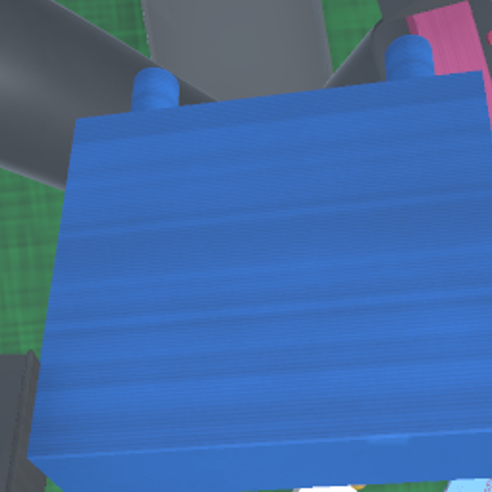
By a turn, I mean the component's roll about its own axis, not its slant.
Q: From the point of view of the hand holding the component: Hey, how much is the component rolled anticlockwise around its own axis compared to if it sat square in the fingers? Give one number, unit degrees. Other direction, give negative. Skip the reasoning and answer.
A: 9
